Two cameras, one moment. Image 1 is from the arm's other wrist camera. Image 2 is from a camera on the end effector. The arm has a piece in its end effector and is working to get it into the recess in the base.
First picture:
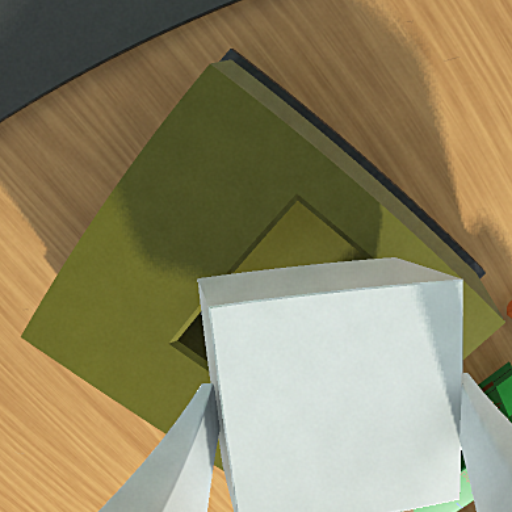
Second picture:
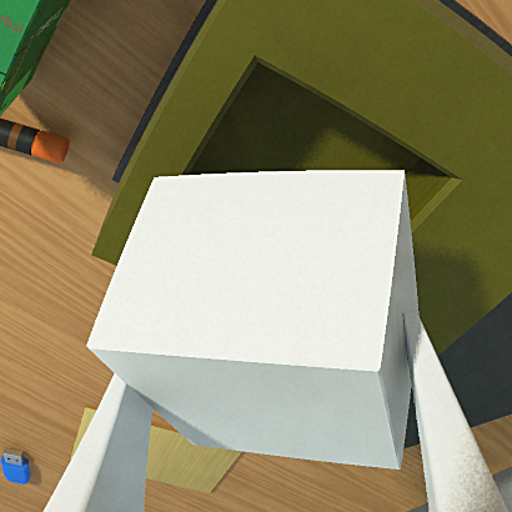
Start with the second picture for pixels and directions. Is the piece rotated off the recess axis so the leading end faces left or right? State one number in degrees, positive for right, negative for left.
12
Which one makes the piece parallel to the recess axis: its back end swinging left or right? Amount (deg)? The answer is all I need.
right, 12°
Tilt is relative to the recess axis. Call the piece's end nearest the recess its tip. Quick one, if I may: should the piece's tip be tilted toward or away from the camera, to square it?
Away
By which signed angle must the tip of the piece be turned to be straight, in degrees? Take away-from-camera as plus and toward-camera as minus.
+15°
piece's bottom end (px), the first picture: x=306, y=362
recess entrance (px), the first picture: x=307, y=333
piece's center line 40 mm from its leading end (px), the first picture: x=345, y=409
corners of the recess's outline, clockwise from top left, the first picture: x=297, y=202, x=442, y=326, x=316, y=441, x=176, y=342
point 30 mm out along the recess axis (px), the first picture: x=306, y=383
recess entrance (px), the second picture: x=298, y=207
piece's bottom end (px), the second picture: x=299, y=249
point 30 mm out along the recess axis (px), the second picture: x=299, y=283
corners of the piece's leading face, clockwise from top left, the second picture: x=154, y=176, x=404, y=169, x=419, y=314, x=229, y=305
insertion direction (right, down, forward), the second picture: [0.00, -0.74, 0.67]
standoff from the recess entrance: 18.2 mm
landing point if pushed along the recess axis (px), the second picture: x=298, y=207
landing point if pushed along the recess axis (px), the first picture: x=307, y=333
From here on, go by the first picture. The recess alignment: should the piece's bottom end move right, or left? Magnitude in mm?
right, 0.1 mm
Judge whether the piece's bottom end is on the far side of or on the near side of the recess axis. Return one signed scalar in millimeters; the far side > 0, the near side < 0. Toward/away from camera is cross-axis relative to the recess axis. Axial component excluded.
0.2
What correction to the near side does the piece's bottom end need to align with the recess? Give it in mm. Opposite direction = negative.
0.2
